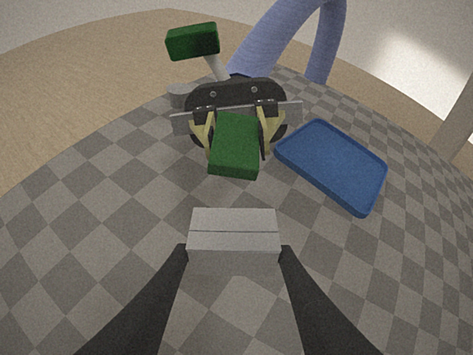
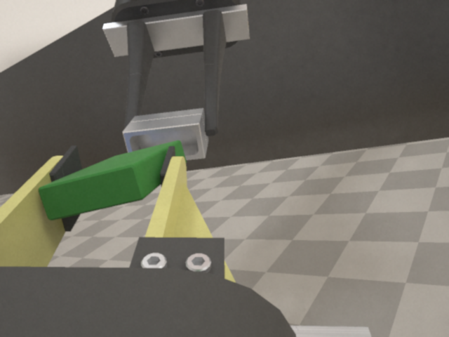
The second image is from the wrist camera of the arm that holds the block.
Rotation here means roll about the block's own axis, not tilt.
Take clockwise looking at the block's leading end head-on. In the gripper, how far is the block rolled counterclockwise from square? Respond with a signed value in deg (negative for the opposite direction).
-15
